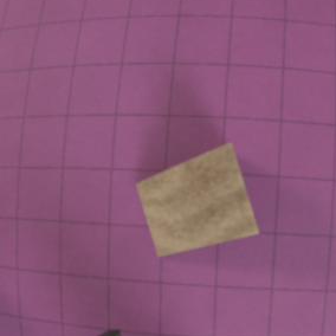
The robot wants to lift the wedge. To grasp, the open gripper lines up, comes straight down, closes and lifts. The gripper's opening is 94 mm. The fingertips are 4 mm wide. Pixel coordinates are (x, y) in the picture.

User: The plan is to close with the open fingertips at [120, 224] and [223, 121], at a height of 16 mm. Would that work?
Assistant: No
